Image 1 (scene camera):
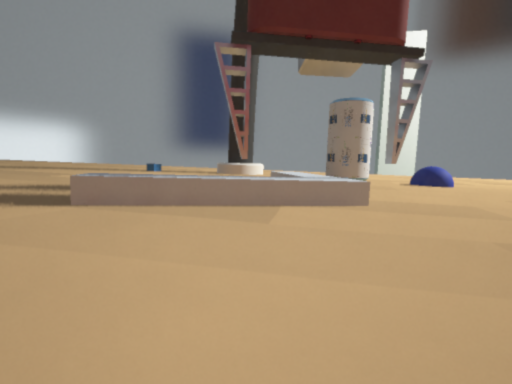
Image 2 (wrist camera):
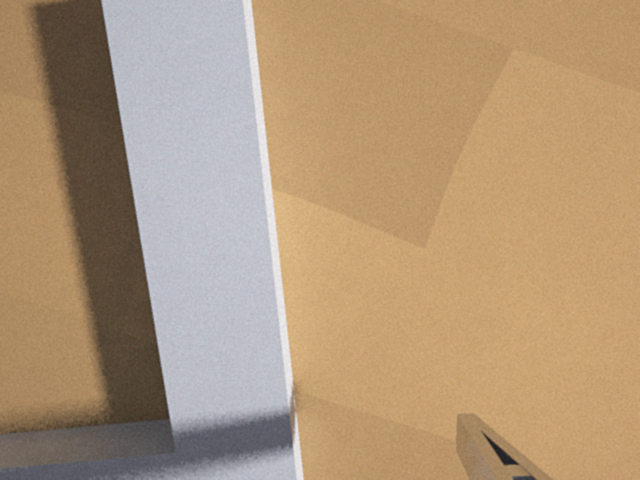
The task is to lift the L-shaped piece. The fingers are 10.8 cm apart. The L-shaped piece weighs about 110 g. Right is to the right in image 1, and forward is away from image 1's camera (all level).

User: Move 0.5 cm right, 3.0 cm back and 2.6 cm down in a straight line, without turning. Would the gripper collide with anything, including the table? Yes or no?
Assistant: Yes
